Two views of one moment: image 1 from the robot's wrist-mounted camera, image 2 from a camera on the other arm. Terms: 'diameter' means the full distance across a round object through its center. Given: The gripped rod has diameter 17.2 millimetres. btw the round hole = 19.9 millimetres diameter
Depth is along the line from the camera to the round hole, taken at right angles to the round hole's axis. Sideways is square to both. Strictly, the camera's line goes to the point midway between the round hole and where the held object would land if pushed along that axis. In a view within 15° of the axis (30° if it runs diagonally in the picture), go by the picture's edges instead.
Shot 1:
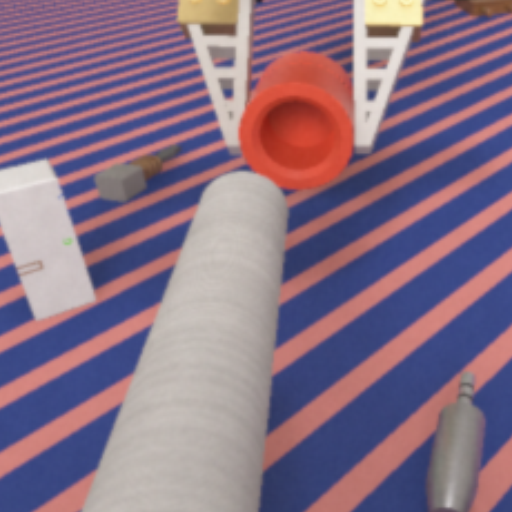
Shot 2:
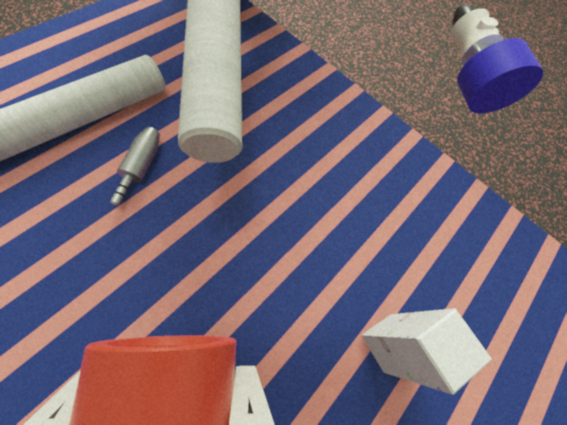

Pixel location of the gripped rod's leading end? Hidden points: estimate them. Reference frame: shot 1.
(244,209)
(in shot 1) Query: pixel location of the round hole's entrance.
(296,138)
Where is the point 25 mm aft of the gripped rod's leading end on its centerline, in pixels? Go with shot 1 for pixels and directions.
(230,269)
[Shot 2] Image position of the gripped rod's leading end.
(210,149)
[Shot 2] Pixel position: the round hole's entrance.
(167,340)
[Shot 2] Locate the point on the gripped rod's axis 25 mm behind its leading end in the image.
(212,78)
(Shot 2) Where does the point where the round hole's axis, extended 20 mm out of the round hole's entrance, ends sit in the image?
(178,252)
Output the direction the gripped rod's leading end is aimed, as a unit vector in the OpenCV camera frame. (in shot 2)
[0.06, 0.94, -0.32]
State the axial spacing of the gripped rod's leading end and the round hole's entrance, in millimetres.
48.3
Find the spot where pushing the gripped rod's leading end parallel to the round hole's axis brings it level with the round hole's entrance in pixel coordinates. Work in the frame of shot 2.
(192,341)
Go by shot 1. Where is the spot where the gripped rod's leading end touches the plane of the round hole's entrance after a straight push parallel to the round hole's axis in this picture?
(272,129)
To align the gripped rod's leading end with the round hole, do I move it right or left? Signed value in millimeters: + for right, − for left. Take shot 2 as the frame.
-5.2
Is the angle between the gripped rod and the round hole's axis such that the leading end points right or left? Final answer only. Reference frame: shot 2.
right
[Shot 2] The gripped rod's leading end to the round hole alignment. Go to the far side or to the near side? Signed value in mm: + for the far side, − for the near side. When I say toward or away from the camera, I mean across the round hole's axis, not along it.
4.1
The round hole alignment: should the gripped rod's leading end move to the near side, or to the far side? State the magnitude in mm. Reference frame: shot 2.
4.1 mm to the far side
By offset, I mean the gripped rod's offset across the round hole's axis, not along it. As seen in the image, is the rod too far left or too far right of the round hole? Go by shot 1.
Too far left
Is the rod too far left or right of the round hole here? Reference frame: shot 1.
left
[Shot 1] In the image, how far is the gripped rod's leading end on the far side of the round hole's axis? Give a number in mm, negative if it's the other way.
-0.5
